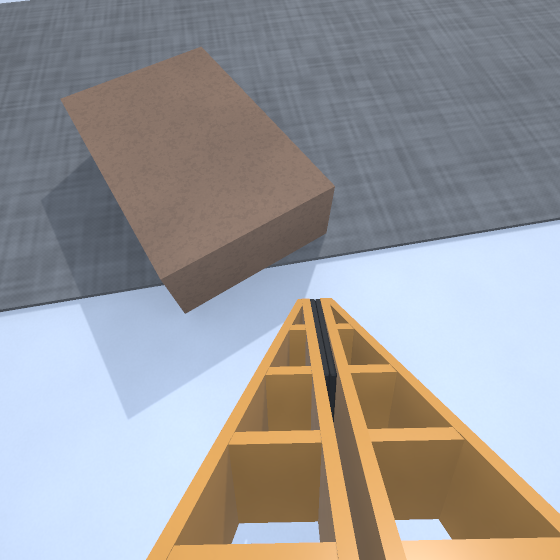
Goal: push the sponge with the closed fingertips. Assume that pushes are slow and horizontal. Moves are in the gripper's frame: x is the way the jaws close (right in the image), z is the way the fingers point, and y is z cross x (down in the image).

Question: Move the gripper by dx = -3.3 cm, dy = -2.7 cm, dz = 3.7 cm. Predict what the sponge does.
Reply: It slides along with almost no turn.
